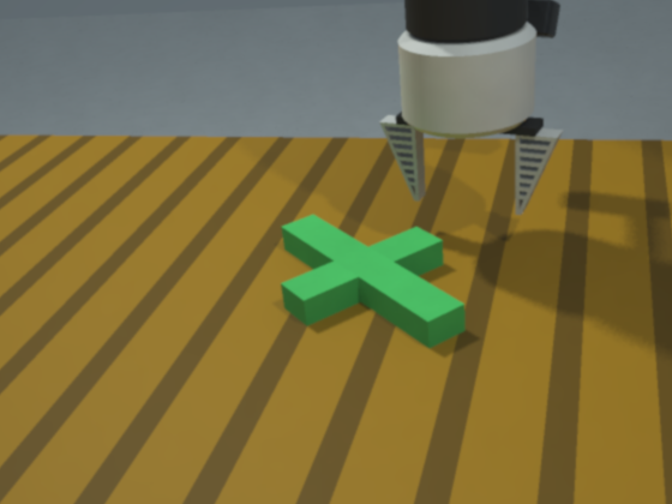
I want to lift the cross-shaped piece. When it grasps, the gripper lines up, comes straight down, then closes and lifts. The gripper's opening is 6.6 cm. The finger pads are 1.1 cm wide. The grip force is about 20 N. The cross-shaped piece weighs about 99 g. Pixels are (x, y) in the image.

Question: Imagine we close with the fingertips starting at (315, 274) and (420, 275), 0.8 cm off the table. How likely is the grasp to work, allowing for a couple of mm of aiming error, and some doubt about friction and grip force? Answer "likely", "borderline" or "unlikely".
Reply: likely
